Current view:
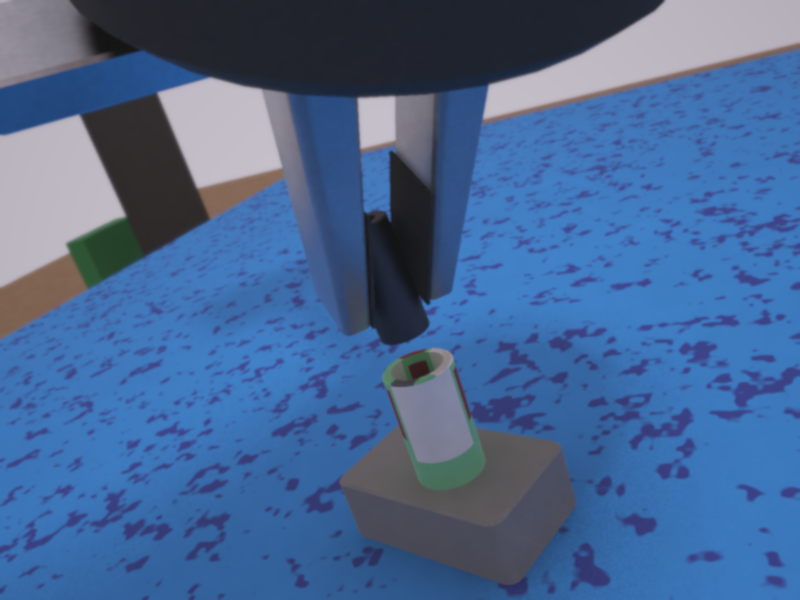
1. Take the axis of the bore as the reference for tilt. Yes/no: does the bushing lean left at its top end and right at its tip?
yes
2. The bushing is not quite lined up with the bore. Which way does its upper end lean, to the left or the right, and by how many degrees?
To the left, 3°
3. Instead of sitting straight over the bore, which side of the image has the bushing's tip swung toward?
Right
